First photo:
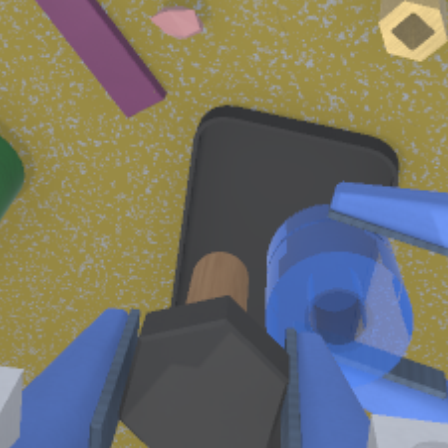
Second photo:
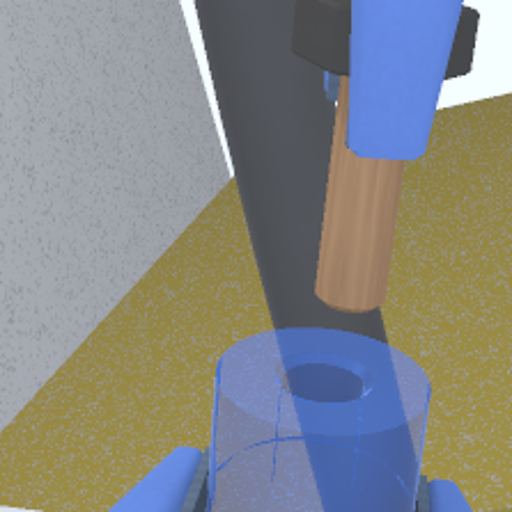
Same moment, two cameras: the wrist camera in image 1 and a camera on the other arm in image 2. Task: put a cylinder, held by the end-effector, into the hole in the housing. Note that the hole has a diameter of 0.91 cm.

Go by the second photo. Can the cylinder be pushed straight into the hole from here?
Not yet. Move the cylinder 2 mm left and 20 mm toward the camera. Then push it straight in.
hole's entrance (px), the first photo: (338,320)
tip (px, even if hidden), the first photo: (220,276)
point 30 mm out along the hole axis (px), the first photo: (355,428)
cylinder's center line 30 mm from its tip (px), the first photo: (207,368)
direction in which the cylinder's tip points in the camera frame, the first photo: [0.09, -0.14, 0.99]
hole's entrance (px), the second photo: (323,376)
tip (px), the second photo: (349,300)
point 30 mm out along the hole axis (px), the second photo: (351,107)
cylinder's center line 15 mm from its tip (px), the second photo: (364,187)
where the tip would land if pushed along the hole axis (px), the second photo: (349,301)
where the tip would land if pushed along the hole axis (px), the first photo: (220,276)
